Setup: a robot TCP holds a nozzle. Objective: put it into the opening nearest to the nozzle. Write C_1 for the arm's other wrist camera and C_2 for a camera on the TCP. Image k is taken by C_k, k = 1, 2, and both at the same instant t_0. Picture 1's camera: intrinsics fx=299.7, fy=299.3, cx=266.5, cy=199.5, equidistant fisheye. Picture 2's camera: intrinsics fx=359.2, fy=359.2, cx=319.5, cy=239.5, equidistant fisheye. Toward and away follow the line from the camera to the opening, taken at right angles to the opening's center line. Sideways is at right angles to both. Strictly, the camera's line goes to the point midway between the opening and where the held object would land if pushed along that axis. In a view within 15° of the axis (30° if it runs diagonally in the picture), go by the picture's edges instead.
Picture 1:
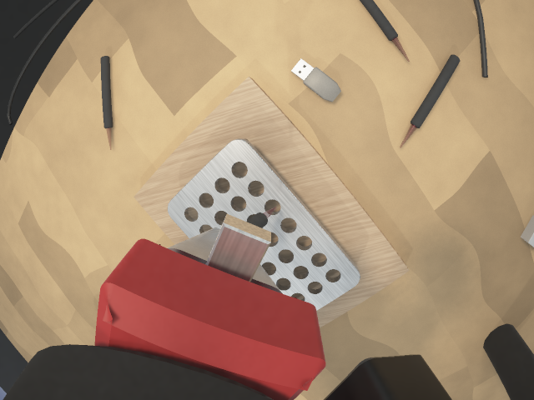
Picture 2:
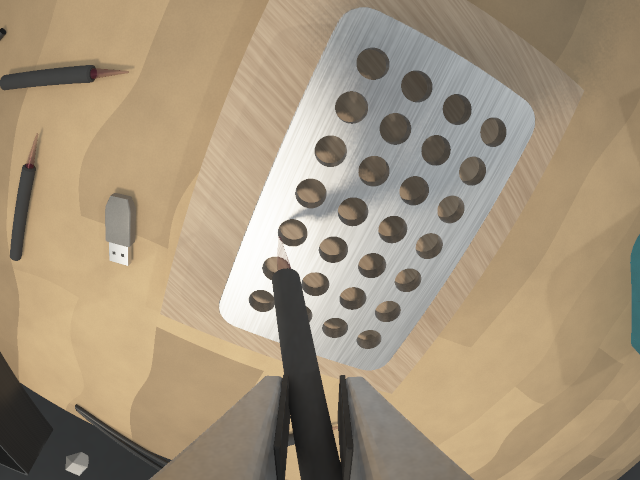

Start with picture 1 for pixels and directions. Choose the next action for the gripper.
Tilt the nozzle's tail end 13 deg to the right and 11 deg nearer to the camera, pivoting on its tip. Shift the nozzle 3.9 mm further from the camera. Then push it straight in.
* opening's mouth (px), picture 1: (272, 207)
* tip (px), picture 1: (275, 207)
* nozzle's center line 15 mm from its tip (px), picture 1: (265, 215)
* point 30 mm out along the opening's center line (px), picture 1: (264, 222)
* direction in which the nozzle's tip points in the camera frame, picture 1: [0.43, -0.31, 0.84]
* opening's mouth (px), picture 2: (292, 233)
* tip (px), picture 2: (279, 237)
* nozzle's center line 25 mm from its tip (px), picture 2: (287, 288)
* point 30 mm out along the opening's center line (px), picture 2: (285, 273)
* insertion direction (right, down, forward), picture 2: [0.00, -0.41, 0.91]
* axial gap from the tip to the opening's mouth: 8.7 mm
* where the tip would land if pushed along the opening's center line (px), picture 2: (281, 228)
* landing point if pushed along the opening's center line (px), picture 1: (277, 203)
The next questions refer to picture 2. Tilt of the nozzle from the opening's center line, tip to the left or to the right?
left
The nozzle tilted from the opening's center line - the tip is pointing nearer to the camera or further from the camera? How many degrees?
11 deg nearer
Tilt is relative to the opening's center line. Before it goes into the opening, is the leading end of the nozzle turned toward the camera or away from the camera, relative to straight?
toward
